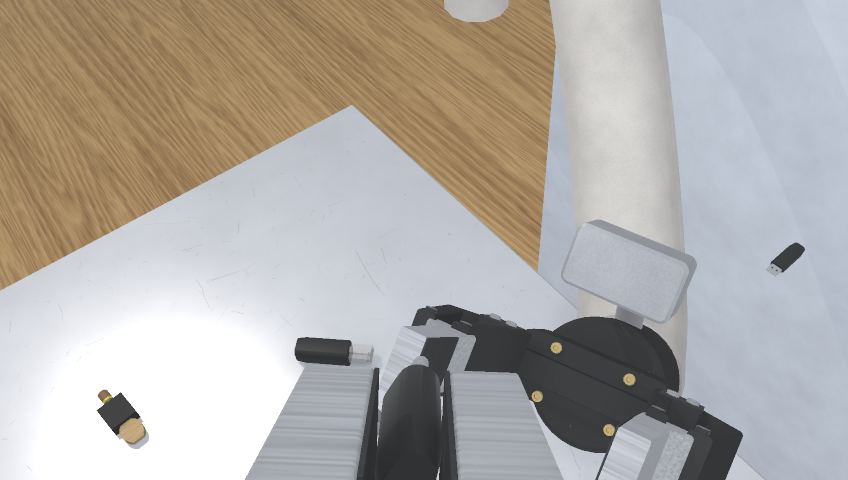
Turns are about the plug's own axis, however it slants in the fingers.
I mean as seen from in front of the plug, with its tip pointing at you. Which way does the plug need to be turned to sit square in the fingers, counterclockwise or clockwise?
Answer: clockwise

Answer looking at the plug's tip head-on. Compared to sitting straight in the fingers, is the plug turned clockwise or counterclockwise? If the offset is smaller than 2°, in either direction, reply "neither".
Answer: counterclockwise

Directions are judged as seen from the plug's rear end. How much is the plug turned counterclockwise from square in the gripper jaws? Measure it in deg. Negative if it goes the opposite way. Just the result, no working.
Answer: -30

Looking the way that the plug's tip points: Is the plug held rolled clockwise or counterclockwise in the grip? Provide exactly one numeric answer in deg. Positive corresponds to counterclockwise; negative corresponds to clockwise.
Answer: -30
